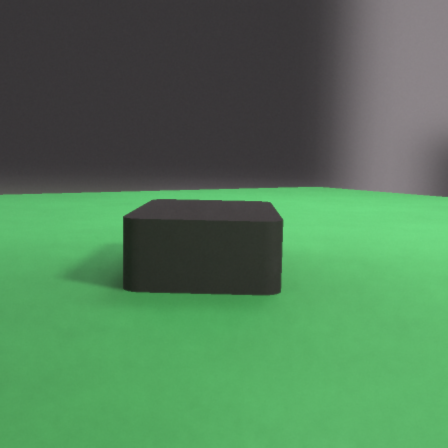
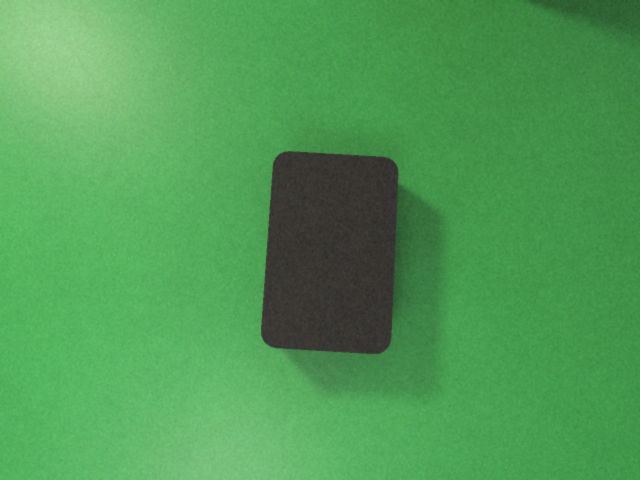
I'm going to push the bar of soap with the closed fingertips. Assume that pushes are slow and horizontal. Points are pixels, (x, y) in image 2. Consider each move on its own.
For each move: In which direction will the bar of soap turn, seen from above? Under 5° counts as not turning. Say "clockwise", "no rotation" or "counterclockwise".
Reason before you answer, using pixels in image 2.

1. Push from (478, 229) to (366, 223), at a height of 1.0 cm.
Center of mass: (330, 252)
Looking along the push, its line passes 1.6 cm right of the center of mass.
Pushing on the right turns it counterclockwise.
Answer: counterclockwise

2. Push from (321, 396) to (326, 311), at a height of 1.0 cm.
Center of mass: (330, 252)
The line of the push goes through the center of mass.
That leaves almost no lever to turn it.
Answer: no rotation
